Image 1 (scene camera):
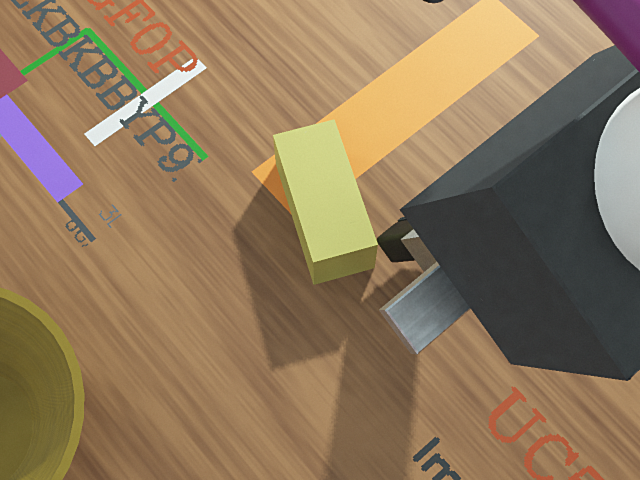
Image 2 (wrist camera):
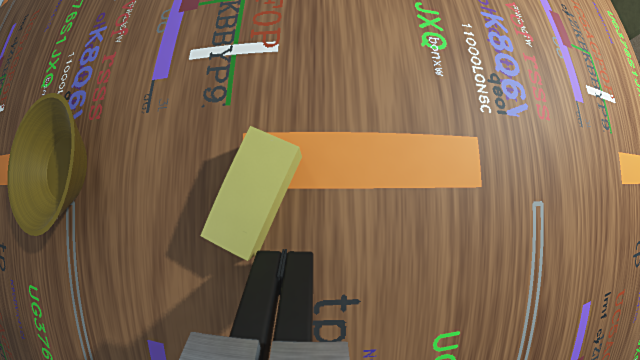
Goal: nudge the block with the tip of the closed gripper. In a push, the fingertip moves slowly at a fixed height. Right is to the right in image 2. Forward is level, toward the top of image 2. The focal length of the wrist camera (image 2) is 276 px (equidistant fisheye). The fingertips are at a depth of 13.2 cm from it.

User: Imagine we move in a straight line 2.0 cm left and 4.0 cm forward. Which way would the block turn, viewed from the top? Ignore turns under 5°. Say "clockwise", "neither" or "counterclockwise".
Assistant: clockwise

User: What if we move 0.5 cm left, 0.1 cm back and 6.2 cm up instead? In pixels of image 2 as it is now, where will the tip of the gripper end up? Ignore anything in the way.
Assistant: [242, 298]

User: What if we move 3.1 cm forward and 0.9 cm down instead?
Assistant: [287, 197]

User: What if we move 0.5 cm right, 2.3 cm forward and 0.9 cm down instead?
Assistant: [297, 213]

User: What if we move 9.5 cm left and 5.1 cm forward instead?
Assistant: [131, 160]

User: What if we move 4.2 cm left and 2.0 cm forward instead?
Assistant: [205, 218]
